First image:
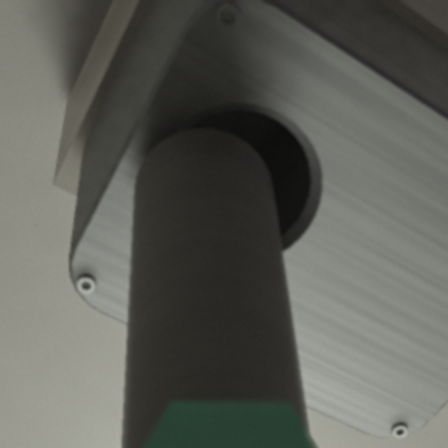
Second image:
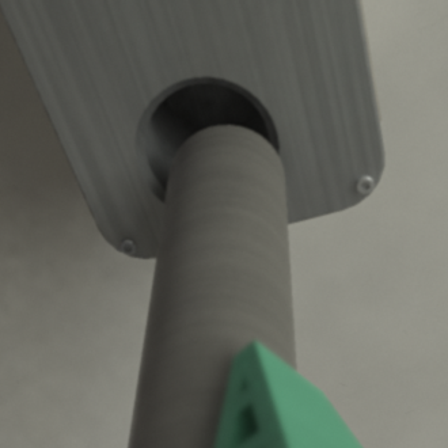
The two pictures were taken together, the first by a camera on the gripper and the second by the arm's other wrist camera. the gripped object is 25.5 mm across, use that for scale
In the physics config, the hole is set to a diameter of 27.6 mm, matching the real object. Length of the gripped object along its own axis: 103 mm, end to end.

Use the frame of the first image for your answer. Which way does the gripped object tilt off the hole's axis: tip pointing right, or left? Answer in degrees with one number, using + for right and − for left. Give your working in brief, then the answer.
Tip at (203, 192)
50 mm back along its center line: (211, 352)
If it were straight, that would be at (211, 352)
The difference has a component of 0.0 px left
At about 6.66 px/mm, that's 0.0 / 6.66 = 0.0 mm
Its tail end leans asin(0.0 / 50) = 0° that way
=> 0
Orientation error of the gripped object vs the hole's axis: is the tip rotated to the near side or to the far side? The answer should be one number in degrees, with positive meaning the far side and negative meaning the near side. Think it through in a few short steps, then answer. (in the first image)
Tip at (203, 192)
50 mm back along its center line: (211, 352)
If it were straight, that would be at (211, 352)
The difference has a component of 0.0 px to the far side
At about 5.57 px/mm, that's 0.0 / 5.57 = 0.0 mm
Its tail end leans asin(0.0 / 50) = 0° that way
=> 0
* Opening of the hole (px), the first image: (238, 189)
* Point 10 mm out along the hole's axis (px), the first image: (241, 215)
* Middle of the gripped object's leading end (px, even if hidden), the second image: (227, 179)
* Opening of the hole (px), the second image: (207, 152)
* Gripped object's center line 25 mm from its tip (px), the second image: (224, 236)
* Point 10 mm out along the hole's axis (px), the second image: (205, 173)
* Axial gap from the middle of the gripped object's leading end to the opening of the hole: 2.4 mm
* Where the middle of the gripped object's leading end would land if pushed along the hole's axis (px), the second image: (227, 174)
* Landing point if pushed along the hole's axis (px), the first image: (203, 186)
